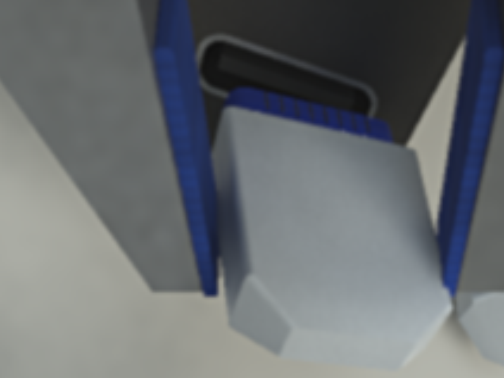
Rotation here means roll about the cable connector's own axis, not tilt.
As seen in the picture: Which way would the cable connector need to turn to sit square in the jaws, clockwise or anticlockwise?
anticlockwise

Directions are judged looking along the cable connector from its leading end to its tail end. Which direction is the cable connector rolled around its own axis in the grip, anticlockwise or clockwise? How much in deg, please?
anticlockwise, 20.6°

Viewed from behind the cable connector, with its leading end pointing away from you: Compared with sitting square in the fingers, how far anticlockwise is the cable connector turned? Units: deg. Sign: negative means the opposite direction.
-20.6
